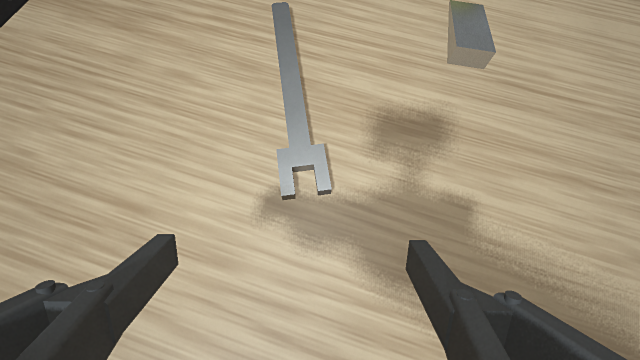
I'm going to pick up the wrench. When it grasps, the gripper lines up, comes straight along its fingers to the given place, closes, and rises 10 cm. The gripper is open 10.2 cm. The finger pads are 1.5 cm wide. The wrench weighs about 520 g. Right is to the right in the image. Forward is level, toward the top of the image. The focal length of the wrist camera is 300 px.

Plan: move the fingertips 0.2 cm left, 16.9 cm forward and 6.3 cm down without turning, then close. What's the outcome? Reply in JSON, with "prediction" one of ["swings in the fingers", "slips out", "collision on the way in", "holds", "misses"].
{"prediction": "misses"}

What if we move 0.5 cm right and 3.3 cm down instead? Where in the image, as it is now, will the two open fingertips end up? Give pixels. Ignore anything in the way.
(212, 260) and (399, 264)

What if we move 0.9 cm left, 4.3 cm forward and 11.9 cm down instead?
(233, 223) and (351, 226)

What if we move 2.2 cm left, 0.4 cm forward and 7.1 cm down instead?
(189, 262) and (343, 266)

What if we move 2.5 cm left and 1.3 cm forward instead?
(126, 221) and (350, 227)

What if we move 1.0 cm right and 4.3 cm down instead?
(225, 263) and (402, 267)

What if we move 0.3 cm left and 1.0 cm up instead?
(159, 245) and (407, 251)

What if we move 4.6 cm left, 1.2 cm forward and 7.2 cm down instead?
(156, 249) and (307, 253)
